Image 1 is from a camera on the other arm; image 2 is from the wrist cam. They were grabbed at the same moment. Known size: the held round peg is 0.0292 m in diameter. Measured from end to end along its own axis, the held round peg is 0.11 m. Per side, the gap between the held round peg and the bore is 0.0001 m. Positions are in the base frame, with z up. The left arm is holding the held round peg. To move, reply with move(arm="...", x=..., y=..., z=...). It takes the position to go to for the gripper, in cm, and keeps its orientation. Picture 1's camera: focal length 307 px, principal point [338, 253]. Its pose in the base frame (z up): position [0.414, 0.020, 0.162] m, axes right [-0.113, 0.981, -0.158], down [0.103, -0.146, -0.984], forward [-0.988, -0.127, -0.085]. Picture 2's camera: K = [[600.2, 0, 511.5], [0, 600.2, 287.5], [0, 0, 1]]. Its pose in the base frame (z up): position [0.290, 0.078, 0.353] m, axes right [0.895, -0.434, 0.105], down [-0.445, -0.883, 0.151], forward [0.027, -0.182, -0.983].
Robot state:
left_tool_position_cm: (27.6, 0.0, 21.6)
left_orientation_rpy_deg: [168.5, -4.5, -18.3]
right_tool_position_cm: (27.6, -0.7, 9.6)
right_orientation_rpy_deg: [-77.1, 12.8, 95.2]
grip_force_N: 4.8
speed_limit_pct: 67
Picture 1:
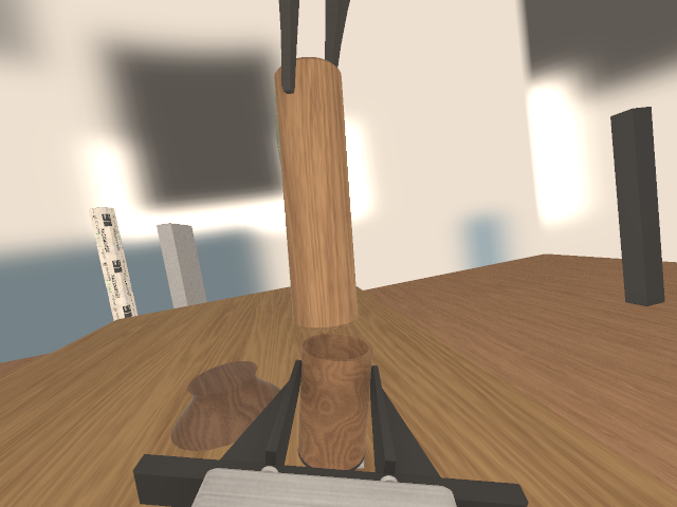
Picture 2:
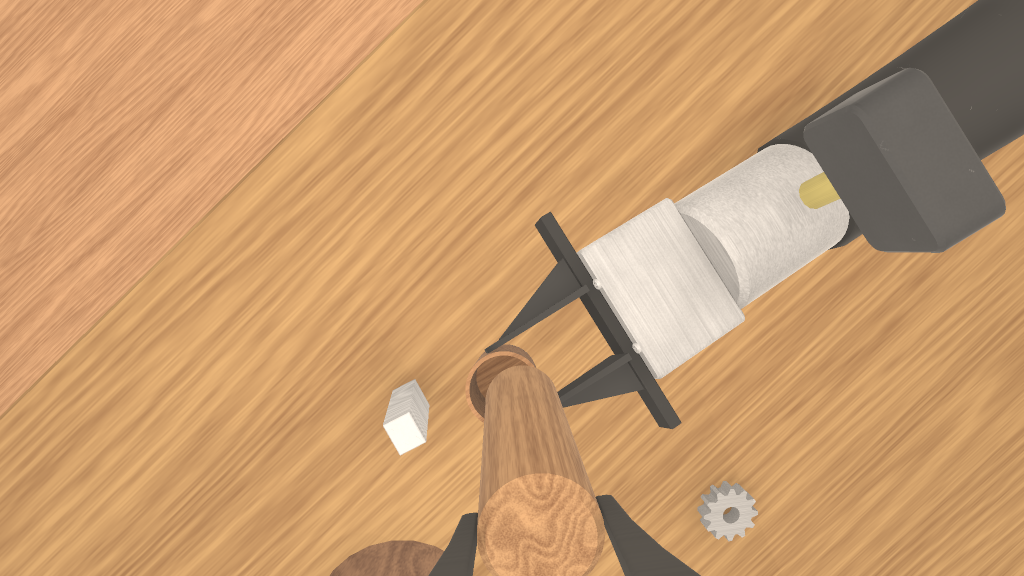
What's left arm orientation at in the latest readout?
[168.5, -4.5, -18.3]
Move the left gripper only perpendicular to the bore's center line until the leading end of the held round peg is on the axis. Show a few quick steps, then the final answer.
Now at (27.6, 0.0, 21.6)
Move by (-0.6, 0.5, -0.1)
x: 27.6 - 0.6 = 27.0
y: 0.0 + 0.5 = 0.5
z: 21.6 - 0.1 = 21.5
Answer: move(arm="left", x=27.0, y=0.5, z=21.5)
